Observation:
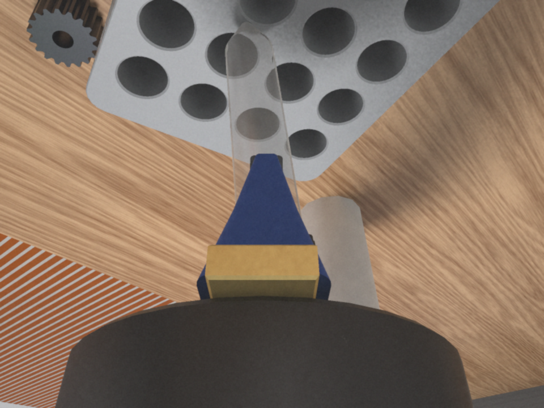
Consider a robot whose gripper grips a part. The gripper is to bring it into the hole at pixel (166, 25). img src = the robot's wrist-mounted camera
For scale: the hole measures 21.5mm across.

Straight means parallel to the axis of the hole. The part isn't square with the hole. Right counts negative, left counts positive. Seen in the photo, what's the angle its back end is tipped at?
-3°
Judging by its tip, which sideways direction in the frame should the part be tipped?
Right
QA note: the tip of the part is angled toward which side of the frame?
Left
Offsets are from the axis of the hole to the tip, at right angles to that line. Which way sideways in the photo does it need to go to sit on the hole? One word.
left
